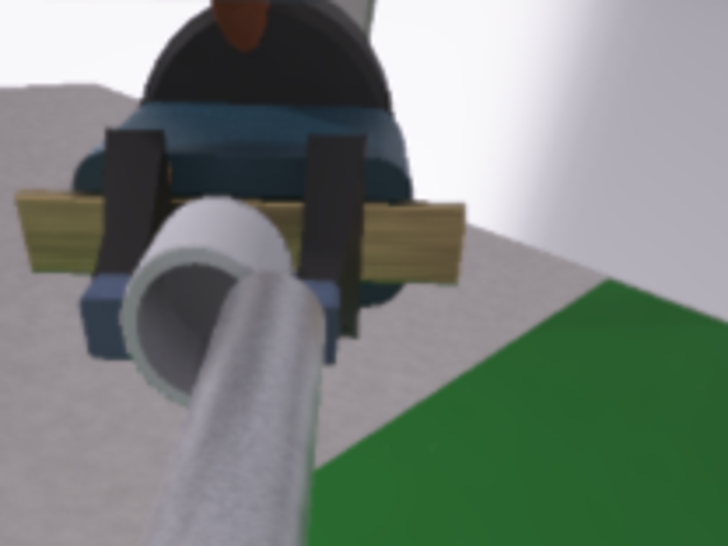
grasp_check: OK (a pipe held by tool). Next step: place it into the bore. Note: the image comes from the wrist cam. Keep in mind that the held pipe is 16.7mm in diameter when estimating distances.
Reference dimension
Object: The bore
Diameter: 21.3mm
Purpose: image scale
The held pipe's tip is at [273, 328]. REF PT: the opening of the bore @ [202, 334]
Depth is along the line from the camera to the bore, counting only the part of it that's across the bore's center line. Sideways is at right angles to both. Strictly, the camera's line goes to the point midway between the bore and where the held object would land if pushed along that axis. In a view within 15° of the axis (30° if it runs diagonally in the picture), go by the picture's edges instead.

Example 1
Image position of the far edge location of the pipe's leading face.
[257, 376]
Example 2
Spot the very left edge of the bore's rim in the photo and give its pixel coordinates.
[137, 309]
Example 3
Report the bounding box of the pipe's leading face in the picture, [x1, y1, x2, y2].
[220, 271, 325, 379]
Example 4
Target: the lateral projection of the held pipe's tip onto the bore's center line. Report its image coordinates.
[200, 339]
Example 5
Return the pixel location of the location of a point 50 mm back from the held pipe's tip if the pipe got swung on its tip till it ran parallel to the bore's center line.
[237, 498]
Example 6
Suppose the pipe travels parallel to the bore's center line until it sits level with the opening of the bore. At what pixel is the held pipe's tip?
[274, 323]
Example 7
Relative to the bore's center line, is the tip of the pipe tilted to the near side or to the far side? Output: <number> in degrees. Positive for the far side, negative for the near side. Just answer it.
0
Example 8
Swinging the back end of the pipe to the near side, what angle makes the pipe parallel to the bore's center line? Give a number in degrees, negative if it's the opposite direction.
0
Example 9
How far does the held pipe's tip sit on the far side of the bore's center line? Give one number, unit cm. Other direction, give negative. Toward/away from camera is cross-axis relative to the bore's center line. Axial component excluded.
-0.60
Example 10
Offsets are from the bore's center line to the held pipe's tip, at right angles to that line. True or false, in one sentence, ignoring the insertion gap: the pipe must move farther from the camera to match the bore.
True, it must move farther from the camera.
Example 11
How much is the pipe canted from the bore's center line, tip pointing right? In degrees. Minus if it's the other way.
0
